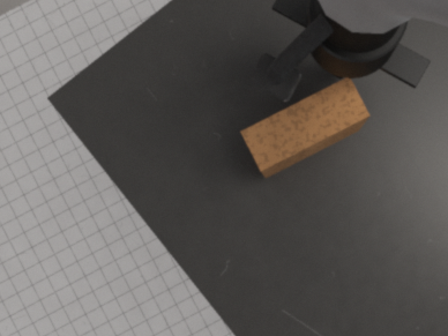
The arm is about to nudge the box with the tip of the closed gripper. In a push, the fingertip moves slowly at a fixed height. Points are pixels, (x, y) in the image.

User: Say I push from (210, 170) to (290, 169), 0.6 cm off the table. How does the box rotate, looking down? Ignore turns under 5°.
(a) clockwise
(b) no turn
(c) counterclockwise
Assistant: c

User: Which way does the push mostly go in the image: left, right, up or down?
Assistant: right
